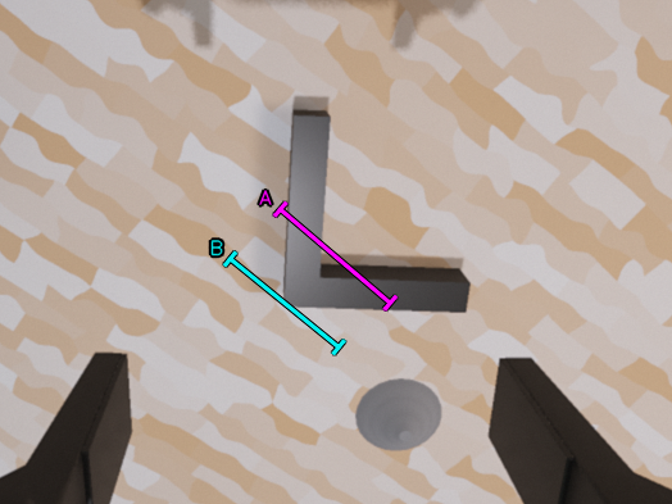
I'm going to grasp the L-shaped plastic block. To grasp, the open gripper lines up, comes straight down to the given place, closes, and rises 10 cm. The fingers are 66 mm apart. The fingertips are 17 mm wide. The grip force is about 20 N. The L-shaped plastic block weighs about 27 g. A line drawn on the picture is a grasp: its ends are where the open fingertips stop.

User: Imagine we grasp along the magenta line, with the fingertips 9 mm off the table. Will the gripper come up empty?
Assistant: Yes
